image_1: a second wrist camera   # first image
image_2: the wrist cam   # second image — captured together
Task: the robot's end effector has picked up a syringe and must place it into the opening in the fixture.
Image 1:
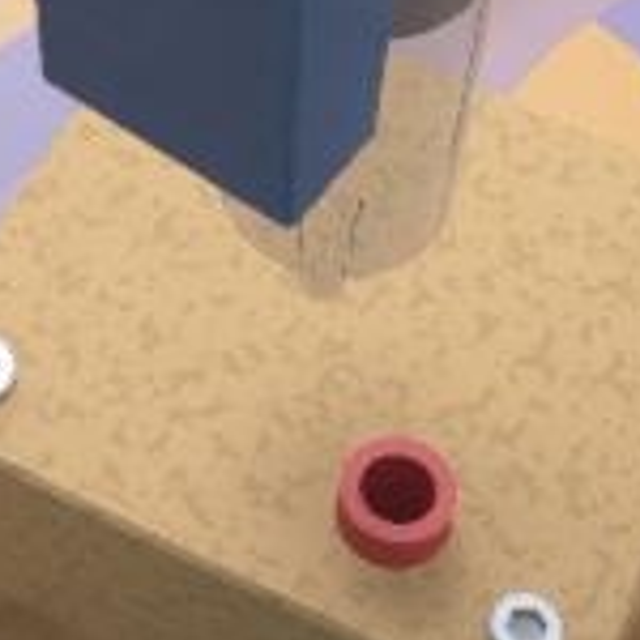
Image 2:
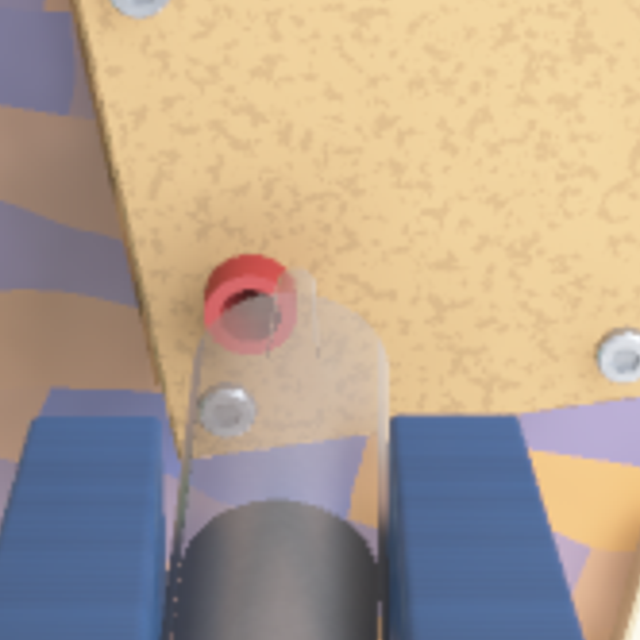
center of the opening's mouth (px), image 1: (398, 489)
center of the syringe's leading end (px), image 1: (319, 280)
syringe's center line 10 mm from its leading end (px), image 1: (331, 200)
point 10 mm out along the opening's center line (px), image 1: (412, 412)
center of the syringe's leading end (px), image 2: (296, 284)
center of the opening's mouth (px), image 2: (250, 315)
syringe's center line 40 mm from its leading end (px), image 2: (277, 607)
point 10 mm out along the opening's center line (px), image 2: (249, 378)
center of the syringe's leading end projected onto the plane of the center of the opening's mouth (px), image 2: (295, 214)
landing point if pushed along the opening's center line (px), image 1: (307, 371)
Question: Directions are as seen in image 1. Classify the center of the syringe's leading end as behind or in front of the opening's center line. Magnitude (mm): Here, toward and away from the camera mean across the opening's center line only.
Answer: behind, 7.8 mm
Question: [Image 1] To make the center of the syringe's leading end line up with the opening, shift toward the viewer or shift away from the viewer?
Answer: toward
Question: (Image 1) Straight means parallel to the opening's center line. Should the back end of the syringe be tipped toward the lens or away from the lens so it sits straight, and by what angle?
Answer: Away from the lens, 2.9°
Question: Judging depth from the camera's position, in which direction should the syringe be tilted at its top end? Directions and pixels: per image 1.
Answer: Away from the camera's position
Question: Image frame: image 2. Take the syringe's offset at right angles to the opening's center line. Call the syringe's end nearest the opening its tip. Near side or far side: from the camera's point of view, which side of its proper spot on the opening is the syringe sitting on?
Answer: Near side
